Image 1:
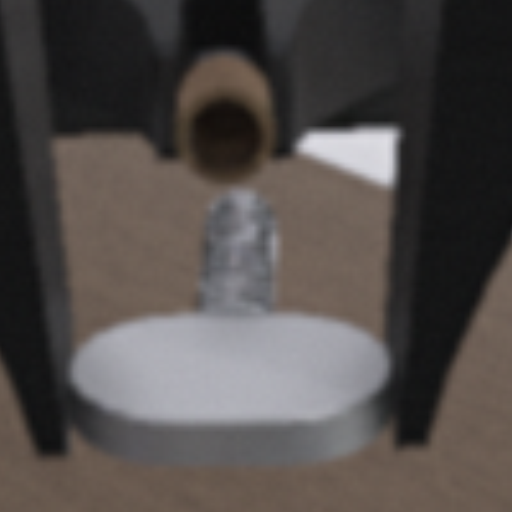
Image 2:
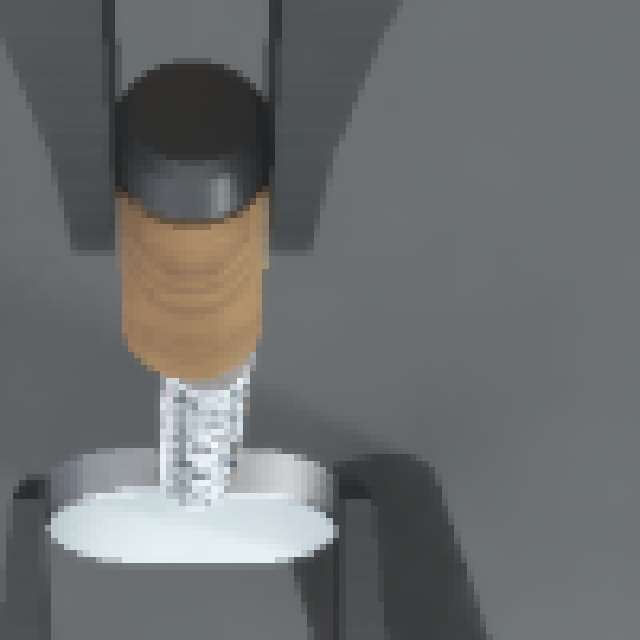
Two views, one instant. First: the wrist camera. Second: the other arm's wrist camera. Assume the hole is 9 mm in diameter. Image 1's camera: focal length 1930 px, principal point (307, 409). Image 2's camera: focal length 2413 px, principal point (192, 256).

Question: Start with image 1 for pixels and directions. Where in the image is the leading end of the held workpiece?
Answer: (240, 222)
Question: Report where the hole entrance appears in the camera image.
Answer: (225, 136)
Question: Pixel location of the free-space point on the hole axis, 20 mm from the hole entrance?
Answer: (226, 175)
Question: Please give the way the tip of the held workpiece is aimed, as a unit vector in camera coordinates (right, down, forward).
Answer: [-0.01, -0.48, 0.87]
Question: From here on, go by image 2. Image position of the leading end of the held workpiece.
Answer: (208, 356)
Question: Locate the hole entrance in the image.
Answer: (192, 321)
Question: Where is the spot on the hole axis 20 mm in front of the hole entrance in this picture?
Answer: (192, 447)
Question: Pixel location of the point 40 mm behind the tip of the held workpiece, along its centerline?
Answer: (191, 514)
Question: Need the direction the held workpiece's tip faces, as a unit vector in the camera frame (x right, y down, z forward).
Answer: [0.04, -0.45, -0.89]
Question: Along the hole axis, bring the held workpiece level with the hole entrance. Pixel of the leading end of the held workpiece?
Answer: (209, 257)
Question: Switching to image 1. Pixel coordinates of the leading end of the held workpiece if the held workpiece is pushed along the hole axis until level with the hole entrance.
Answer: (239, 190)
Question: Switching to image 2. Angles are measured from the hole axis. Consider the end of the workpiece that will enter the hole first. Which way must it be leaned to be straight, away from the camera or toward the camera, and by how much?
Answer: Away from the camera, 9°
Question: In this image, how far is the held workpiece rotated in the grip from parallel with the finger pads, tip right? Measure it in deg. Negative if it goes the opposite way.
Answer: +2
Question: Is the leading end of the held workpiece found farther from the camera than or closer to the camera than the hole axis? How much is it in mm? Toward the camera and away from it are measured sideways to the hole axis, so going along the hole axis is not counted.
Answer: Farther, 7 mm
